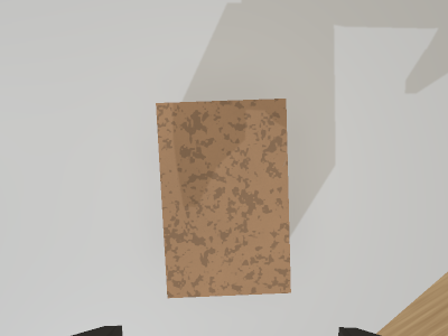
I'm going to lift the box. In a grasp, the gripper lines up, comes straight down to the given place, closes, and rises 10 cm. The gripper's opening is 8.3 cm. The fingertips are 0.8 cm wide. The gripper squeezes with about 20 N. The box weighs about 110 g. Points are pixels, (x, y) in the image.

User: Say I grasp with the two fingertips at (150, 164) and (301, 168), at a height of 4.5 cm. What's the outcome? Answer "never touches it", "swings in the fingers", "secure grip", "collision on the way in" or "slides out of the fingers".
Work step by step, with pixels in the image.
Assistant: Way in: clear.
The fingers overlap it by 3.0 cm from their tips.
Width at the pads: 6.1 cm
Once gripped, the pads press on it head-on.
Weight: about 110 g
Center of mass: (226, 193), 1.6 cm horizontally from the middle of where it's gripped
The pads can hold that.
Answer: secure grip
